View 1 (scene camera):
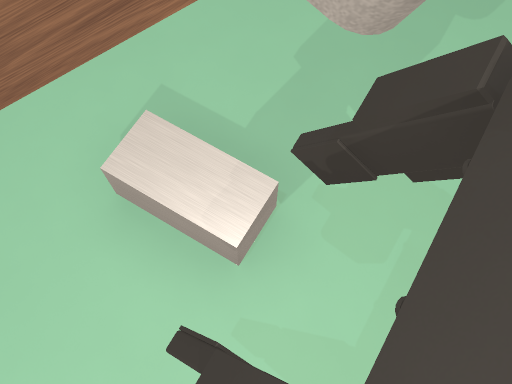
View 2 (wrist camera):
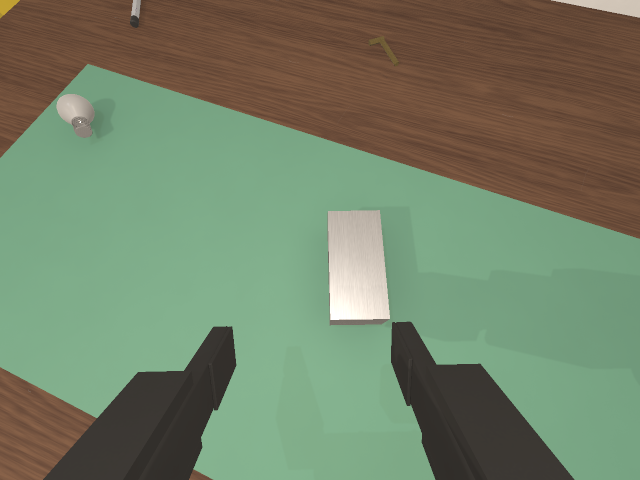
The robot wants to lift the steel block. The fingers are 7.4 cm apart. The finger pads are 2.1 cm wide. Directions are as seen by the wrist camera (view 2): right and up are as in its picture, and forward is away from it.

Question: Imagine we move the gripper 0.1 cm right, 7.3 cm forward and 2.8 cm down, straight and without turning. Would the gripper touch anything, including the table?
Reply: No

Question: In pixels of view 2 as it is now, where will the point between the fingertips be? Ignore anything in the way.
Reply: (316, 349)

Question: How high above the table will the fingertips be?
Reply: 1.4 cm

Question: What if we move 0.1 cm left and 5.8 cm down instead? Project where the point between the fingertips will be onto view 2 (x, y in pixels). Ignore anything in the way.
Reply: (311, 466)

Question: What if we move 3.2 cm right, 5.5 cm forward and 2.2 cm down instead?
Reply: (364, 348)

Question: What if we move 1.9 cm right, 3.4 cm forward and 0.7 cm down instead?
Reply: (346, 336)

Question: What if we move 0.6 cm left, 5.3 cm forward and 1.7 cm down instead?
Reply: (306, 341)

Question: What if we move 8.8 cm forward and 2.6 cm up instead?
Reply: (315, 270)

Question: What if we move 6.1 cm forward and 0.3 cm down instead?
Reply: (314, 317)

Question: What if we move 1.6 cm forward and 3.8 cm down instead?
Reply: (314, 406)

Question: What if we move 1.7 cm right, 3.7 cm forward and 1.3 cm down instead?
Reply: (343, 344)
